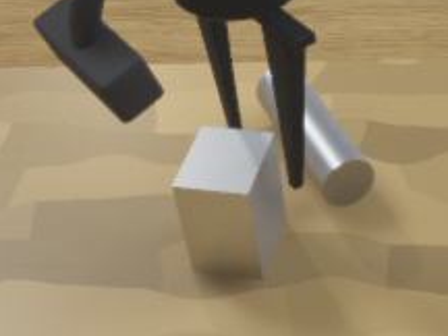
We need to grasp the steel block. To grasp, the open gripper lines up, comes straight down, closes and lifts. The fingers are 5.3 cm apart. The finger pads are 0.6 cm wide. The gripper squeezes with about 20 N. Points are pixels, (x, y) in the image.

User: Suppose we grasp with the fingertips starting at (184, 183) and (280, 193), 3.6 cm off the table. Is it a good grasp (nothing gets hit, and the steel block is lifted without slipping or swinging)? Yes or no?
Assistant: Yes
